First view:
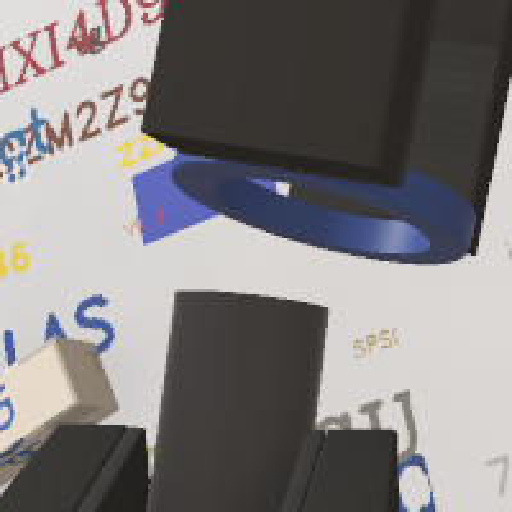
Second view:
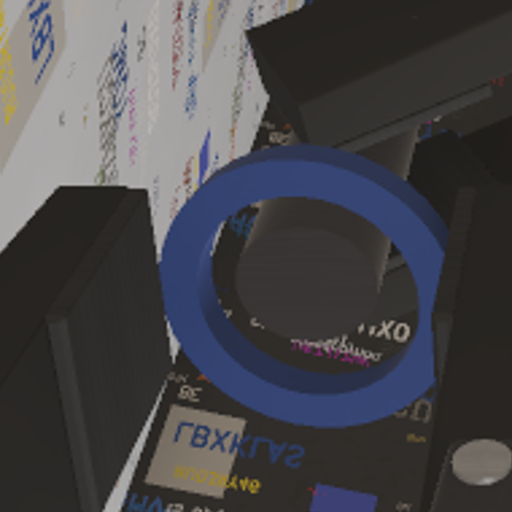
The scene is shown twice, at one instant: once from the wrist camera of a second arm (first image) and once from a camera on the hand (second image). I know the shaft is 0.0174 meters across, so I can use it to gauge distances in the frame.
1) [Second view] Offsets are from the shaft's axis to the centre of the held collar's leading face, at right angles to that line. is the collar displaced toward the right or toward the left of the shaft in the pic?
toward the right

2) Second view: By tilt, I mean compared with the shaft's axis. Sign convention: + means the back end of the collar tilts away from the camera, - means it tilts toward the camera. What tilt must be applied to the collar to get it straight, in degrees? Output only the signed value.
+4

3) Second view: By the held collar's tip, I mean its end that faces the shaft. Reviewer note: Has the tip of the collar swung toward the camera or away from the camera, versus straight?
The tip has swung 4° away from the camera.

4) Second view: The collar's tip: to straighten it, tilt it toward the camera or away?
Toward, by 4°.

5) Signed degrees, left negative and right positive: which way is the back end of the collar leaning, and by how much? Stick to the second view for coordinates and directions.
-8°

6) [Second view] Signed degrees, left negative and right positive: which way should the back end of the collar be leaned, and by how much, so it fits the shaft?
+8°

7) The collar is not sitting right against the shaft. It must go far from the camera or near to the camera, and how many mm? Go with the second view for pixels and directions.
Far from the camera, by 9.0 mm.

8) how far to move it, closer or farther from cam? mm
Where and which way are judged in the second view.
farther, 9.0 mm

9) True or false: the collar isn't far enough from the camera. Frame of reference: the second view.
True
